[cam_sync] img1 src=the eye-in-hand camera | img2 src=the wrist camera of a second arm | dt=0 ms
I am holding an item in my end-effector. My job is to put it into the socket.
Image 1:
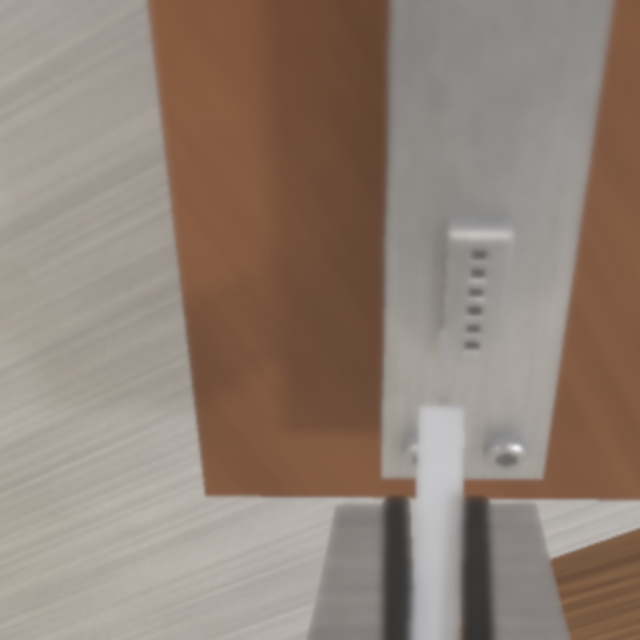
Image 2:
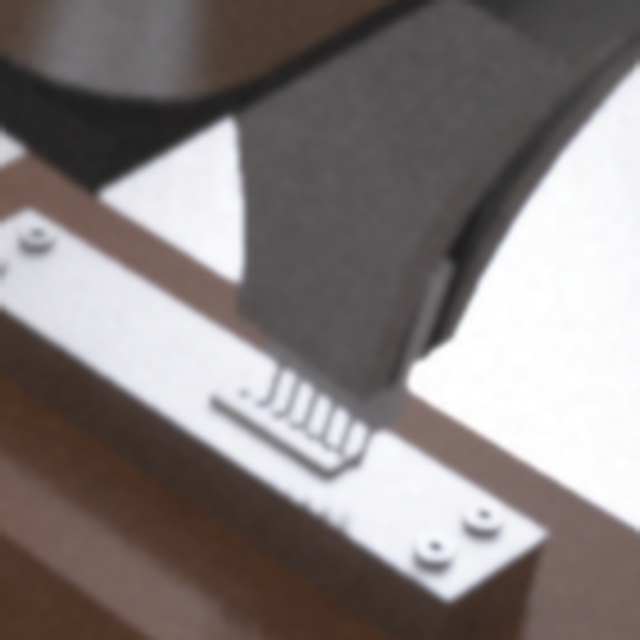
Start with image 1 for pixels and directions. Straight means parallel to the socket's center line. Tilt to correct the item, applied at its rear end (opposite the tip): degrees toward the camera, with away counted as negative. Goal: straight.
9°
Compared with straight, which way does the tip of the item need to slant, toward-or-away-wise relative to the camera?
Away from the camera
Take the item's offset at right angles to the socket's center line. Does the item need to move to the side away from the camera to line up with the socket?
No
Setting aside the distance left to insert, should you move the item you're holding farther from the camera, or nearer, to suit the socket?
Nearer
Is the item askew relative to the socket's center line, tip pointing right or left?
Right
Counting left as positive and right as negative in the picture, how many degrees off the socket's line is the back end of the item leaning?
3°
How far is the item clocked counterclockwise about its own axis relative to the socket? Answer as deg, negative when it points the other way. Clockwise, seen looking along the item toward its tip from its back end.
3
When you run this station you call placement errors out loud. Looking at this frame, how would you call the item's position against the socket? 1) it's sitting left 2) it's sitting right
1
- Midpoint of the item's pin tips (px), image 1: (444, 367)
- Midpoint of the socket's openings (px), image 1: (475, 303)
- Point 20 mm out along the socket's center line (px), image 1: (486, 508)
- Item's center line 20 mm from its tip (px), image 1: (438, 594)
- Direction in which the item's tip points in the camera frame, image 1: [0.05, -0.76, 0.64]
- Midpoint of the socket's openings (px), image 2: (286, 420)
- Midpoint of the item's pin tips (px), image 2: (312, 436)
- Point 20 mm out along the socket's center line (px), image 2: (310, 273)
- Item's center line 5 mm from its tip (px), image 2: (323, 404)
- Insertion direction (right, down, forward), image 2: [0.00, 0.74, 0.68]
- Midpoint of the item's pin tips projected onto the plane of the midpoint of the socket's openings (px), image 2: (309, 454)
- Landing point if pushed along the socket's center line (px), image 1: (443, 343)
